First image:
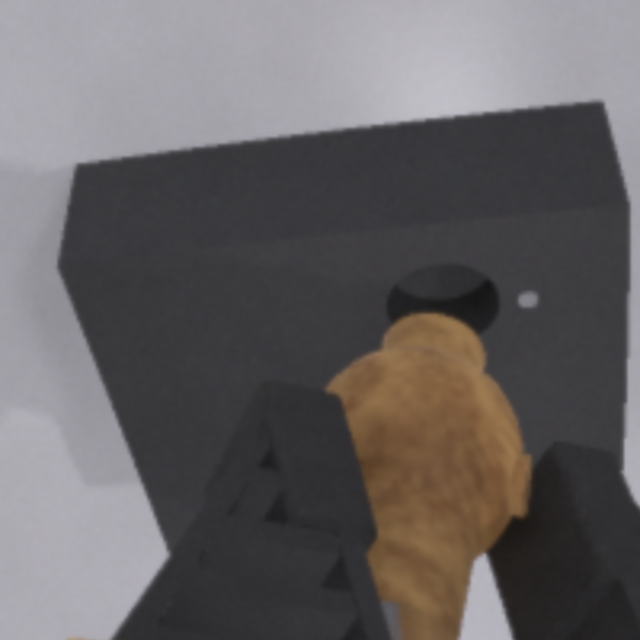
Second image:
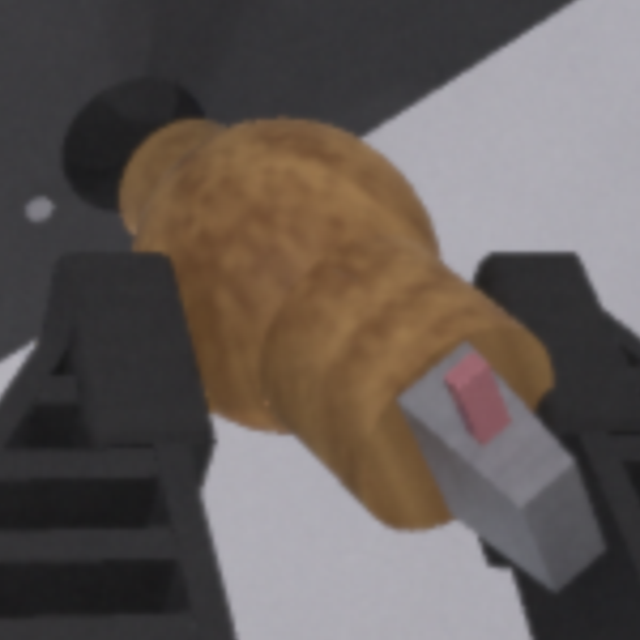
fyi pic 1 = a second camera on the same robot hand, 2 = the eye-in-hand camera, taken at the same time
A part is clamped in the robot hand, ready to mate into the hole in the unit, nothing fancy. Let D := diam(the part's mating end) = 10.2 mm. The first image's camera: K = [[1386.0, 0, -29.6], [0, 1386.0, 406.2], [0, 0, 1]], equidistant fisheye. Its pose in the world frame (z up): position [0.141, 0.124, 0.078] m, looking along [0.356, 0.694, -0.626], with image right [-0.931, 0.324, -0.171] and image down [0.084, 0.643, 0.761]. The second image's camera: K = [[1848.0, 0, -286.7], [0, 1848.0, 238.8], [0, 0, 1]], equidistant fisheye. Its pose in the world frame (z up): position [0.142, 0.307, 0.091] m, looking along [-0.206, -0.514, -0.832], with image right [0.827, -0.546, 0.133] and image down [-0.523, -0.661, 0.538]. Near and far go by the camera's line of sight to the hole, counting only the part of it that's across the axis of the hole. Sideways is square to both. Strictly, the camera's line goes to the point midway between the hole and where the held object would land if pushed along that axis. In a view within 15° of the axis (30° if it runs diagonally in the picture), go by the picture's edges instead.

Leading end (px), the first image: (434, 349)
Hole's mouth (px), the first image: (443, 305)
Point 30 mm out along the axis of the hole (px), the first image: (458, 554)
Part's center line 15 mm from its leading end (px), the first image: (410, 468)
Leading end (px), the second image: (178, 181)
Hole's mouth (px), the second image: (135, 146)
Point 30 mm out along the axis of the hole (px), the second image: (286, 387)
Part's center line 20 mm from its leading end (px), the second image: (332, 317)
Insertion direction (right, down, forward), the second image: [-0.13, -0.54, 0.83]
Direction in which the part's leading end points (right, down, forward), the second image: [-0.31, -0.46, 0.83]
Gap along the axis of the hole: 6 mm
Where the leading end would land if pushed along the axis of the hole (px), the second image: (150, 139)
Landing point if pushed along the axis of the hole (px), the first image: (430, 305)
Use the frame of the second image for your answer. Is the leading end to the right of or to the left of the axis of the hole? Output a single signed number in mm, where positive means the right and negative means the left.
1
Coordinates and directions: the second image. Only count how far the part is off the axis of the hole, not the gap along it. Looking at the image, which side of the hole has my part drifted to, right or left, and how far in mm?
Right, 1 mm
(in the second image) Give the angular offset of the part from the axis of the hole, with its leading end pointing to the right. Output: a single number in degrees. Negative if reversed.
-11
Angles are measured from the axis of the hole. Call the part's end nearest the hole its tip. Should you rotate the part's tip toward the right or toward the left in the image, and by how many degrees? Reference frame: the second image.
Toward the right, 11°
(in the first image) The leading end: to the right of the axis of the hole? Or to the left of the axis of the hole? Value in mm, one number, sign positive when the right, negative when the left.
-1
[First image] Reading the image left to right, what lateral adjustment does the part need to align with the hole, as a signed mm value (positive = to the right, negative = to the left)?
+1 mm
